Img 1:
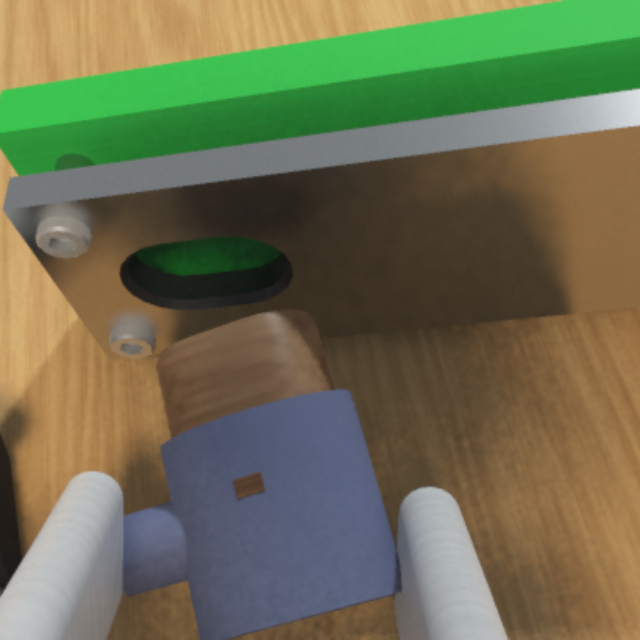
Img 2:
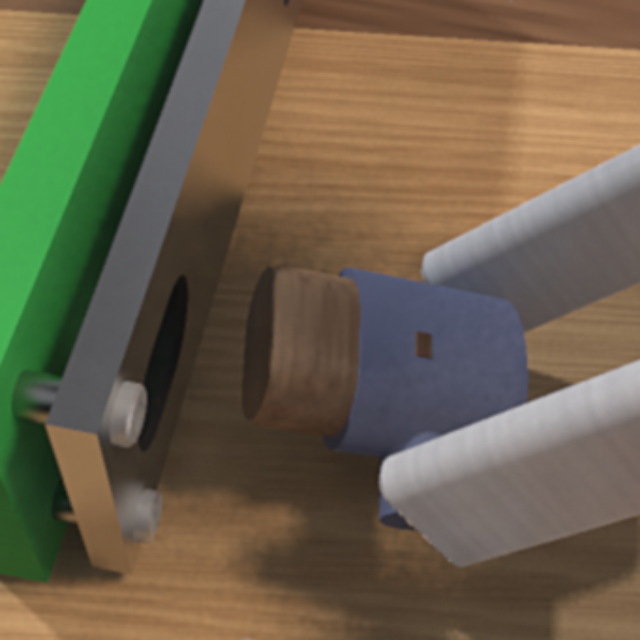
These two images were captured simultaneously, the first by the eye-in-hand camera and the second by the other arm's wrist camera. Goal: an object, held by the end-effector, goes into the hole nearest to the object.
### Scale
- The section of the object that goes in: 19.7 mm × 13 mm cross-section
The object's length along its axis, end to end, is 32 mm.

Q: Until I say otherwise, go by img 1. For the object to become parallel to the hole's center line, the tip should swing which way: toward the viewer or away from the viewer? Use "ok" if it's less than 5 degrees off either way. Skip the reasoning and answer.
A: away

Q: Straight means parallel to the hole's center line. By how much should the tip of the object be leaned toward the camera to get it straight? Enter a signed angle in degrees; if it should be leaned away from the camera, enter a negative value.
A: -13.1°
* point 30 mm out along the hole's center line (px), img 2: (418, 410)
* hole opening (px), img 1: (205, 275)
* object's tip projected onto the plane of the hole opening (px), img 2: (173, 326)

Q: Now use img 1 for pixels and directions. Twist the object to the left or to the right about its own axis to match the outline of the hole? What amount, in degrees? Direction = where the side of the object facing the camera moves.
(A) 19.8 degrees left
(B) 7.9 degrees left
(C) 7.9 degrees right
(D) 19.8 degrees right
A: C
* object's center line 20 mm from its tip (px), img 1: (276, 508)
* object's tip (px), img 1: (233, 338)
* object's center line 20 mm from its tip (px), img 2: (414, 369)
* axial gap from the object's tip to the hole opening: 10 mm
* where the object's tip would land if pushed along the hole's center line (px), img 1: (236, 266)

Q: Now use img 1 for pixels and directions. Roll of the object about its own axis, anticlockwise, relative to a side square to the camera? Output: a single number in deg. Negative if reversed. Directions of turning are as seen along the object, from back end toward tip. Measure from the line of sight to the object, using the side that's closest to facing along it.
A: 17.0
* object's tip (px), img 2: (258, 342)

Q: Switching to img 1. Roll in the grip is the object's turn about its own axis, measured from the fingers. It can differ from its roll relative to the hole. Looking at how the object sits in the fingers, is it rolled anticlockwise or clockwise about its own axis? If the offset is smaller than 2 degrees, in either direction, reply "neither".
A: anticlockwise

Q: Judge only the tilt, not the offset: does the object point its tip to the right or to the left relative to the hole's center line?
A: left
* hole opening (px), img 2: (164, 362)

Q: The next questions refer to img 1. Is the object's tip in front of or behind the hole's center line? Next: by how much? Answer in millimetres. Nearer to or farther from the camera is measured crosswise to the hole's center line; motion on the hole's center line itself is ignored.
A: 2 mm in front
